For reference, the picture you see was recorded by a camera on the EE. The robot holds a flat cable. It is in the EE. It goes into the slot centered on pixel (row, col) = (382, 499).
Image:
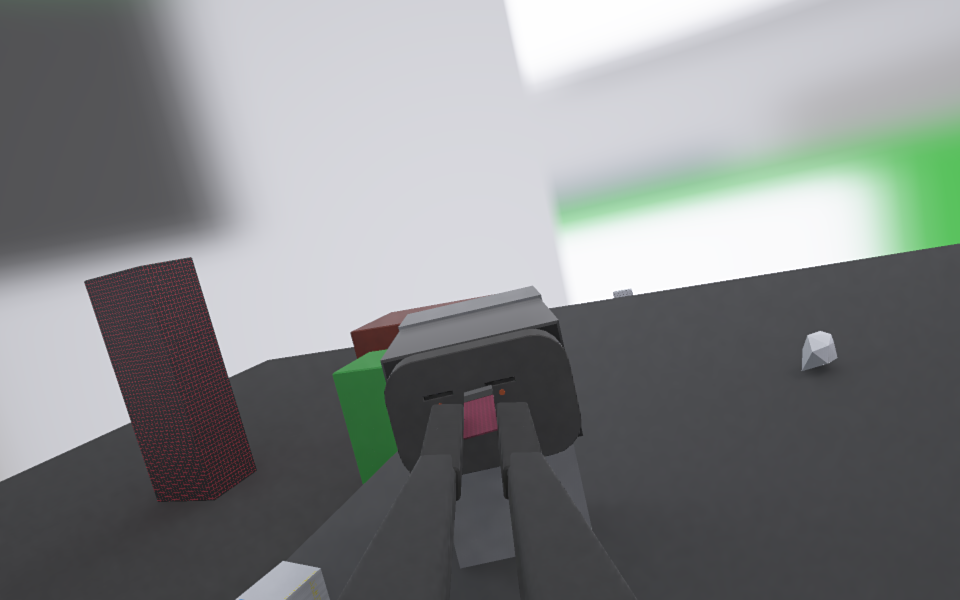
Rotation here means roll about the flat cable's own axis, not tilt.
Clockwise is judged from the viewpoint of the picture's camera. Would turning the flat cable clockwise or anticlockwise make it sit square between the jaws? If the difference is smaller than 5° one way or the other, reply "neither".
Clockwise
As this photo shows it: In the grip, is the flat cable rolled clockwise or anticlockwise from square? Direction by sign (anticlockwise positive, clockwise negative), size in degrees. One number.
15
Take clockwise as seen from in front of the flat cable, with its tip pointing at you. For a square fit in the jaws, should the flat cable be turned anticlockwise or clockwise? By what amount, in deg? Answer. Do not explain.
15° anticlockwise
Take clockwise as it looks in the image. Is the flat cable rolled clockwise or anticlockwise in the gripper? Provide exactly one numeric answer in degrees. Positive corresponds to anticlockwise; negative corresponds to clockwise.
15
